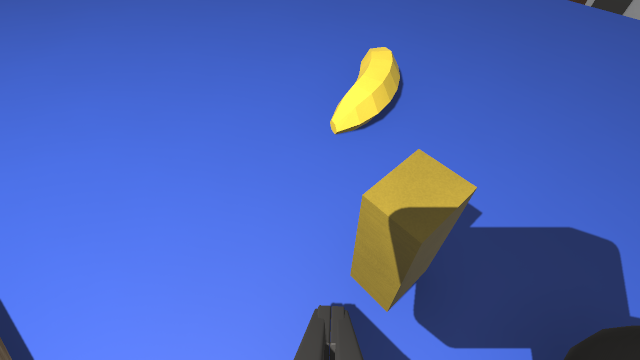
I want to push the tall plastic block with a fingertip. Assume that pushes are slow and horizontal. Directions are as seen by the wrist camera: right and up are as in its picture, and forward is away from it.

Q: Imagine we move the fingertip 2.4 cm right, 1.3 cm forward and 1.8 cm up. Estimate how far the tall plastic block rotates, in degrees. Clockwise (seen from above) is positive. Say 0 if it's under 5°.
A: 0

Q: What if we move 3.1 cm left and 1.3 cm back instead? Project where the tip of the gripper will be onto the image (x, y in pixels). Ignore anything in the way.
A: [261, 338]
